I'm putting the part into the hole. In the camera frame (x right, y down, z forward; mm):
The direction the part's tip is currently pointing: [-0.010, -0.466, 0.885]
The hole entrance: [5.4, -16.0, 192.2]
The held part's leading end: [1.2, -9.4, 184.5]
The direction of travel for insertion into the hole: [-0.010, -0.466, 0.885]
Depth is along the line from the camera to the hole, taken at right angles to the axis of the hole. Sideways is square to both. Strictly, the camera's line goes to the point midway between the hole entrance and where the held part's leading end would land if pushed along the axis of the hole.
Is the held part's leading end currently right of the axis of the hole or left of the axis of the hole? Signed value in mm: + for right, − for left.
-4.4
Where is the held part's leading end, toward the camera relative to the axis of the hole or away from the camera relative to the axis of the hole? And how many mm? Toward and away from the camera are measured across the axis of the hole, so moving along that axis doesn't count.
Away, 1.9 mm
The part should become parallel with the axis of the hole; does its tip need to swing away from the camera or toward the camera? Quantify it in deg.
0°
